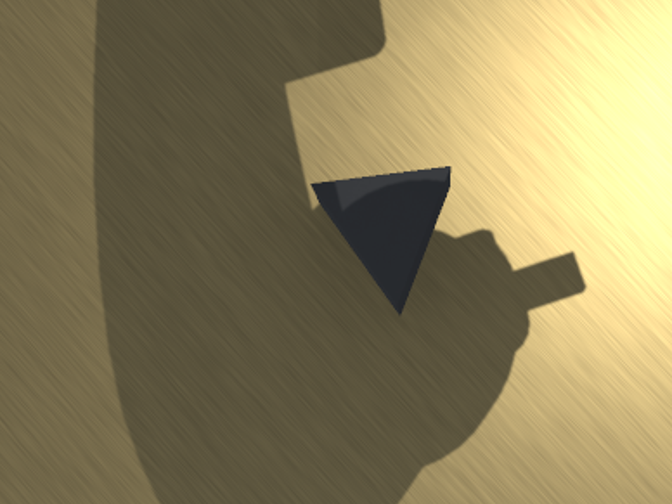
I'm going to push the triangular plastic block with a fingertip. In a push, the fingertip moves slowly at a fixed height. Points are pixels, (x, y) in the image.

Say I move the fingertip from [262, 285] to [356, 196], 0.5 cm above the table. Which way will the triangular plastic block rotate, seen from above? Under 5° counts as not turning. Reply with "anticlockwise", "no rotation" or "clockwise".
clockwise
